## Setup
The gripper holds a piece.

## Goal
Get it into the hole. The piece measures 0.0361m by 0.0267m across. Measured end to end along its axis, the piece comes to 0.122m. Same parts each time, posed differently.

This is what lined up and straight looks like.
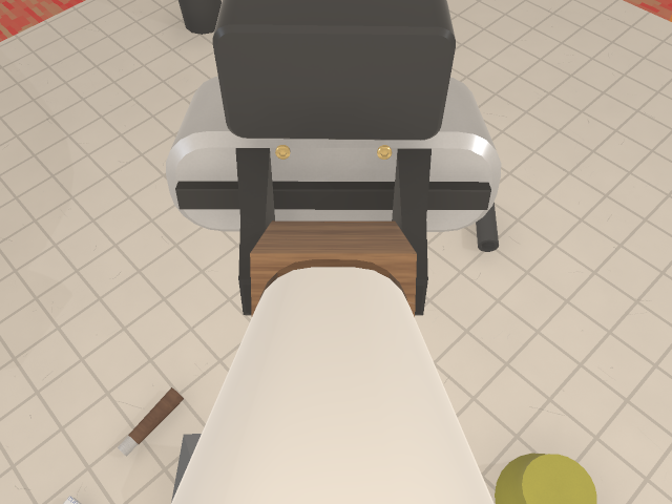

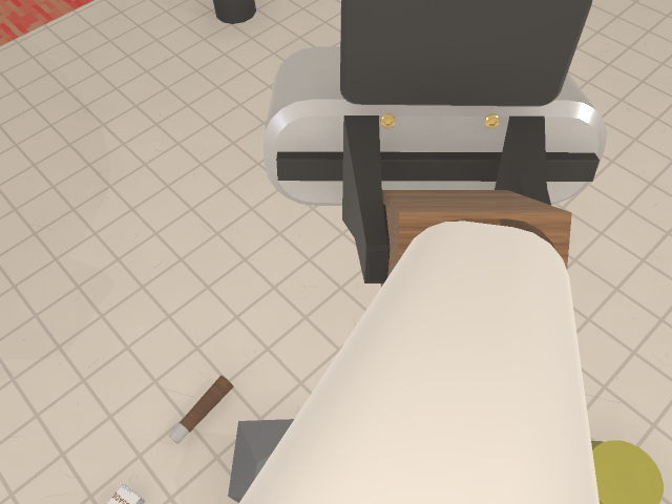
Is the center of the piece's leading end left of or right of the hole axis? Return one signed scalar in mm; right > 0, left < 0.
-2.7

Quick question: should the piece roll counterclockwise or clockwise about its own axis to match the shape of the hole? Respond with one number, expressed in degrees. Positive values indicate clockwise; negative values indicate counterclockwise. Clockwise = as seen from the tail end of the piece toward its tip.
-4

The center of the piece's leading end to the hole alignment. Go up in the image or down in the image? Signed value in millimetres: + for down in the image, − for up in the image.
0.9

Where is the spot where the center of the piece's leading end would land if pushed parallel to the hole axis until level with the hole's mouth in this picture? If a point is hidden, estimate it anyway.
[471, 272]

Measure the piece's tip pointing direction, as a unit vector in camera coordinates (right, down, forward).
[0.31, -0.31, 0.90]

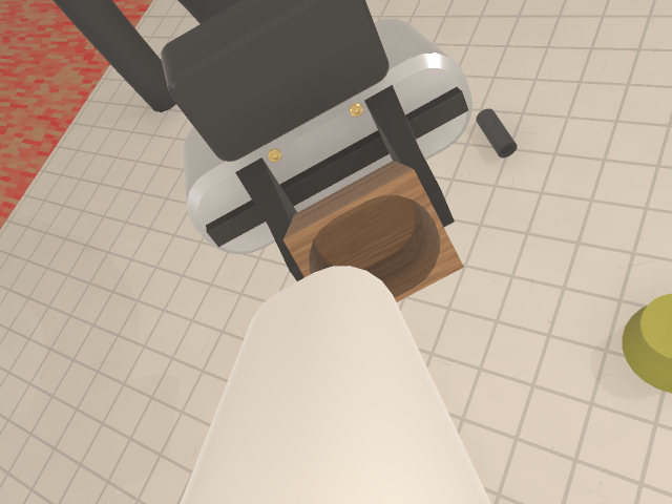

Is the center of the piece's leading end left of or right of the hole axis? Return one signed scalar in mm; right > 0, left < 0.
-13.4

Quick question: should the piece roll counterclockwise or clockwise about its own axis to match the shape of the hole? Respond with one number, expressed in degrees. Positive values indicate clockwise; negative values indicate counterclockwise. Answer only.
0

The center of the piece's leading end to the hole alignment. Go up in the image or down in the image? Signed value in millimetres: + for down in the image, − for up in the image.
-13.0

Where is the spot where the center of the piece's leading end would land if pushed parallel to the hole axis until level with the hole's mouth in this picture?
[324, 300]

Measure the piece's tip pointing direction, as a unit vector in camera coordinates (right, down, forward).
[-0.03, -0.18, 0.98]

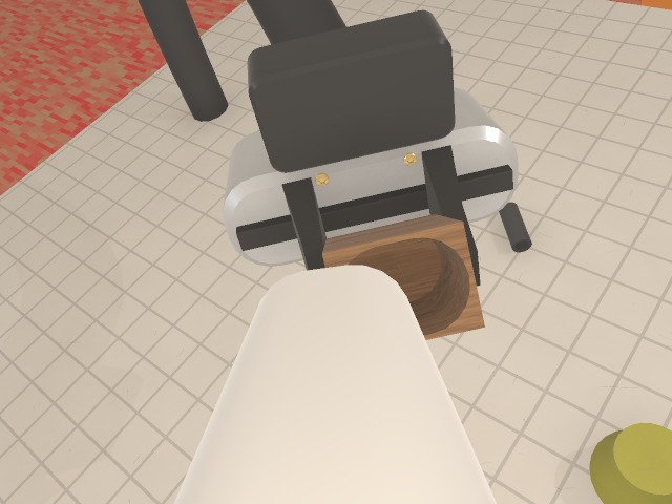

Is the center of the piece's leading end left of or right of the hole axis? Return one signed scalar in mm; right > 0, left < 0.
-19.0

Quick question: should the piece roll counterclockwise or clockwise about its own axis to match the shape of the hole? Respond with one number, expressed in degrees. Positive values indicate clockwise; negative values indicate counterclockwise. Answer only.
-5

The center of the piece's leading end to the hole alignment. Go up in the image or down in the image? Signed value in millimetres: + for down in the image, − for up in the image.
-3.1

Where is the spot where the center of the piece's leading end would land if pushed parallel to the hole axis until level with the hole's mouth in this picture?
[334, 301]

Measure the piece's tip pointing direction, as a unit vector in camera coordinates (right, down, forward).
[0.00, -0.20, 0.98]

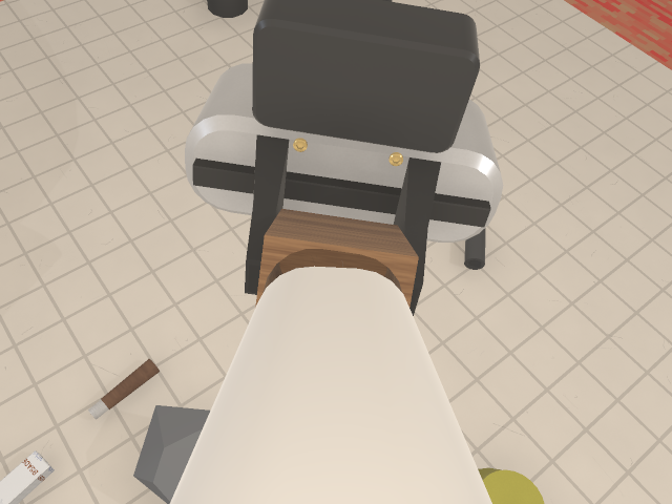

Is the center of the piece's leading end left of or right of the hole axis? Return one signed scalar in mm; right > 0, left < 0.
0.0

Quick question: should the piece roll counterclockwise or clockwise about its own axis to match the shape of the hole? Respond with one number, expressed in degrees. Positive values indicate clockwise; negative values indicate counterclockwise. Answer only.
5

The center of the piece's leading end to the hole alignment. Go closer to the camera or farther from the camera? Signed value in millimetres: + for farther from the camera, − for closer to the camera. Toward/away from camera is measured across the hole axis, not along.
0.0

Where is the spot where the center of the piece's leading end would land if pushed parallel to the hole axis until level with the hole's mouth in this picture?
[333, 302]

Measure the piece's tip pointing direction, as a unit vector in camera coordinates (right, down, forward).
[0.00, -0.20, 0.98]

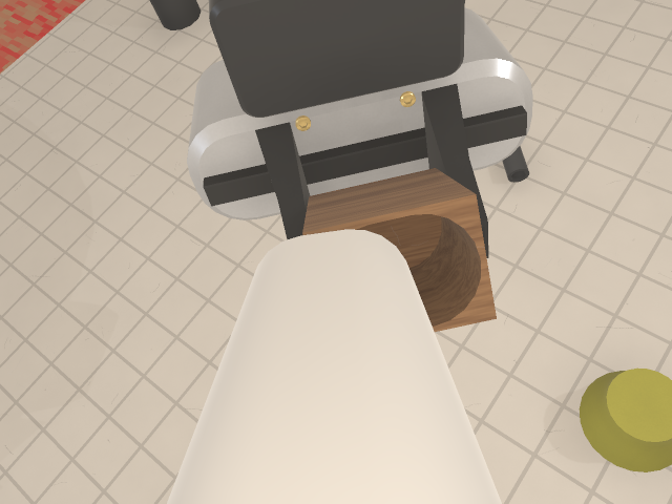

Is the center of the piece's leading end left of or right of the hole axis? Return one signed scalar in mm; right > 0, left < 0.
-16.1

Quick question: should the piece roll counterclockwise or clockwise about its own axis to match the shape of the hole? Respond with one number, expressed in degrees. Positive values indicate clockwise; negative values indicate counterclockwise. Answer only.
-5

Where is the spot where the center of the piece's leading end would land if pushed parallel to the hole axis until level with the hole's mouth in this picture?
[331, 286]

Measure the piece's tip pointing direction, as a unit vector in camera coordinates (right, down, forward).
[-0.01, -0.29, 0.96]

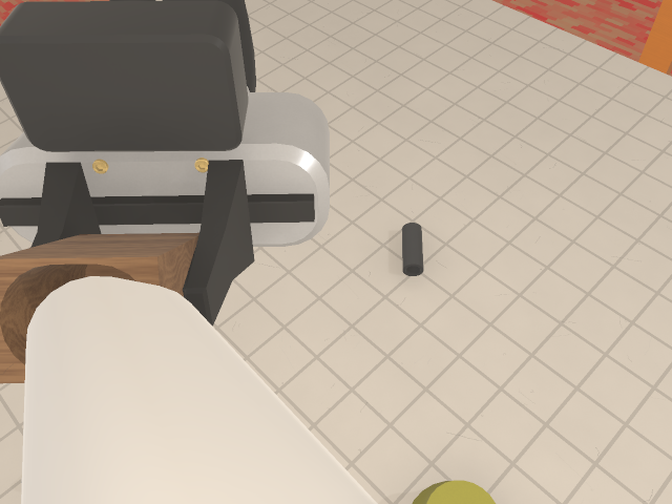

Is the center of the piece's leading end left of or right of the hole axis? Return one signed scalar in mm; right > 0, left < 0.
14.7

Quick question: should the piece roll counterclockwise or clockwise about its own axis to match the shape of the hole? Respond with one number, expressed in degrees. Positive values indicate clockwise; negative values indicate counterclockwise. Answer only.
-18

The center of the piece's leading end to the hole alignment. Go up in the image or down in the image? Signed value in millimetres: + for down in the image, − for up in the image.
-1.0

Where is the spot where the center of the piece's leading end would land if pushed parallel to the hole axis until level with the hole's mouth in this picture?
[140, 325]

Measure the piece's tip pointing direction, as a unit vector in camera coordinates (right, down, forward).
[-0.45, -0.17, 0.88]

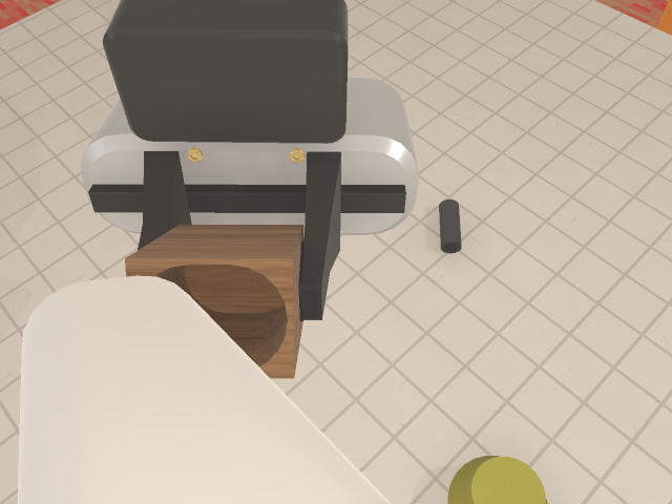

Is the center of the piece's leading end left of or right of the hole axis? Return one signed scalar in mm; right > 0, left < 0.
-16.8

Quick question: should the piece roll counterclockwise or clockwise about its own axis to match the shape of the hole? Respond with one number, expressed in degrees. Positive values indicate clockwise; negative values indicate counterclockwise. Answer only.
0

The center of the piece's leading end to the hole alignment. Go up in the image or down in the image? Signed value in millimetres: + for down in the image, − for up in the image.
1.0

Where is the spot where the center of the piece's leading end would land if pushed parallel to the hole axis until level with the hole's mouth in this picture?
[140, 316]

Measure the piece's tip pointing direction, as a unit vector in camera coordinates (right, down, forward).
[-0.45, -0.18, 0.87]
